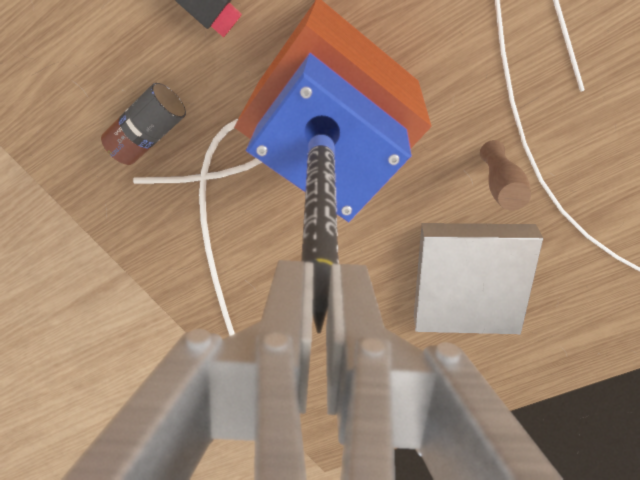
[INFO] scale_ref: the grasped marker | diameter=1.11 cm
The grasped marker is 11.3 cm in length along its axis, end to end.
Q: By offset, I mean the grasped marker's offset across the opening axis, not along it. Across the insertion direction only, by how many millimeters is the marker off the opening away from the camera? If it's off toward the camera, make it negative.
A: +4.0 mm
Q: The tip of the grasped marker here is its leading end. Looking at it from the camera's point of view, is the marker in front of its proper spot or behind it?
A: behind
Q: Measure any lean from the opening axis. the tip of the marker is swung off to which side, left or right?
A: left
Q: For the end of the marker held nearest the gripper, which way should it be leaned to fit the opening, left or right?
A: left
